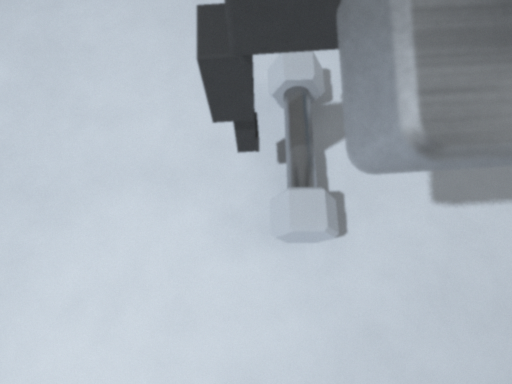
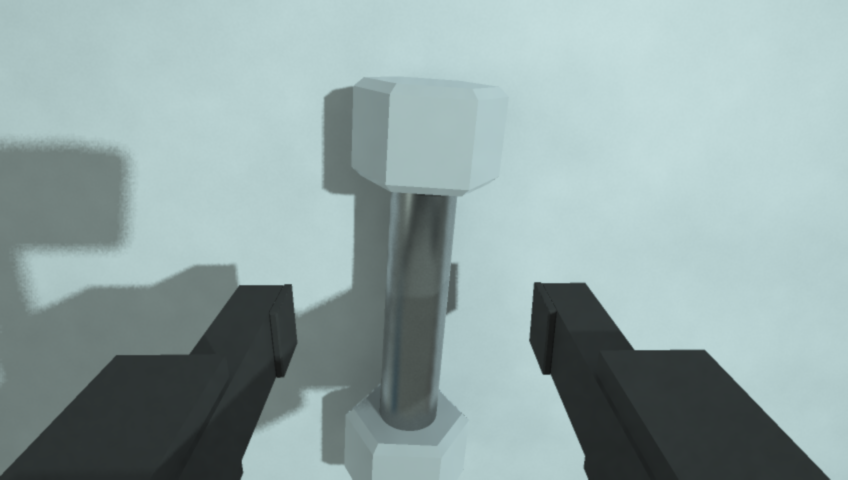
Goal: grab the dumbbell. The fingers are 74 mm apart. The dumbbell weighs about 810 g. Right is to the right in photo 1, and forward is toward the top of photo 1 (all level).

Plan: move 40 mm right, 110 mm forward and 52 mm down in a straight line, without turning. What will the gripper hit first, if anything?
The dumbbell
